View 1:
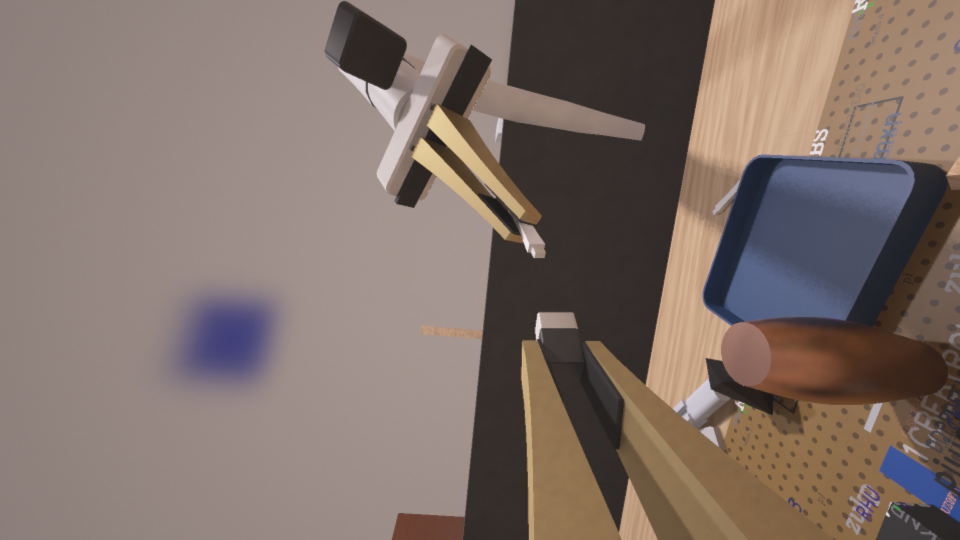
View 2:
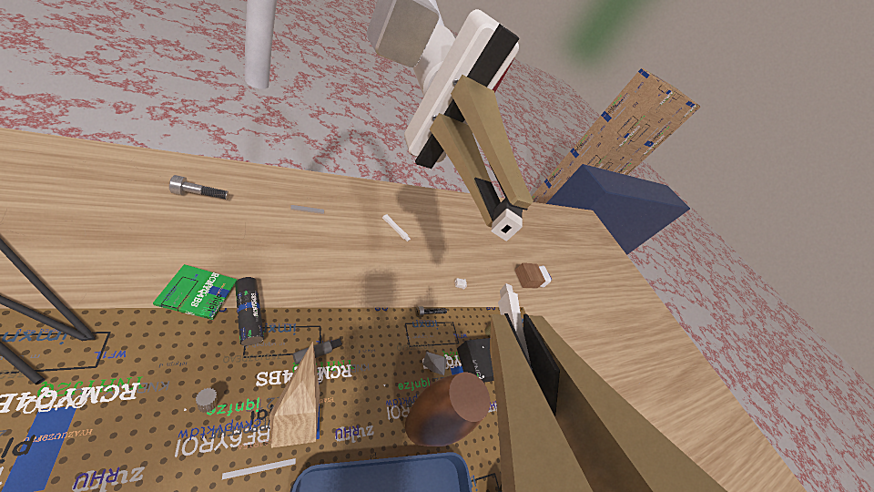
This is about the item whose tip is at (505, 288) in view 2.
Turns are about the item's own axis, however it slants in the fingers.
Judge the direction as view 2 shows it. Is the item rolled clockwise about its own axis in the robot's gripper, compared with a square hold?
Yes
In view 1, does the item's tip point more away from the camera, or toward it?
Toward
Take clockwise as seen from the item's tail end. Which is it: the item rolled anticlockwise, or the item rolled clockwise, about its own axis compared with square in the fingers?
Clockwise
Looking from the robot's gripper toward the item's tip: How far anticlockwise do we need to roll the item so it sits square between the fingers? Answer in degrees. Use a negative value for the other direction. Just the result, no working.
26
